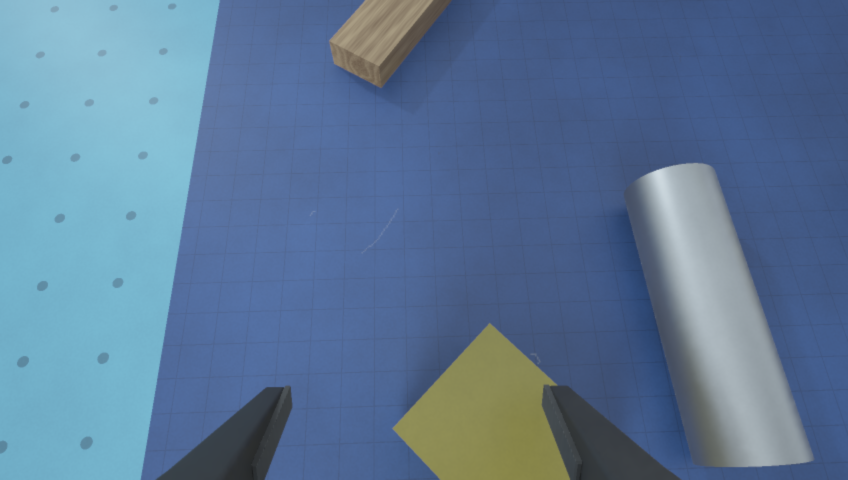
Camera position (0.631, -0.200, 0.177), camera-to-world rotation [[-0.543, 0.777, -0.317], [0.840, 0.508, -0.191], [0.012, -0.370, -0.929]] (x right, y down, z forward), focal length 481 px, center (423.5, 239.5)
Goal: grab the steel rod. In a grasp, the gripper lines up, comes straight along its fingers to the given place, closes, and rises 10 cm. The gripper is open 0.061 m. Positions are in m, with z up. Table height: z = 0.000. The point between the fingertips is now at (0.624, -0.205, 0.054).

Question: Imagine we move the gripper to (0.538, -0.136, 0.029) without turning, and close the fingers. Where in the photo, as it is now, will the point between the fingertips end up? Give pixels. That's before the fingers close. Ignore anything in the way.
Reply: (743, 286)

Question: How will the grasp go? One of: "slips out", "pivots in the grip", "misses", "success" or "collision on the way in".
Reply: slips out

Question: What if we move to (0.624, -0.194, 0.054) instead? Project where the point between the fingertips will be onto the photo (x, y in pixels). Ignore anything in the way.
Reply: (457, 419)

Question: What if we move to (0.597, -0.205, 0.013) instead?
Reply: (462, 332)
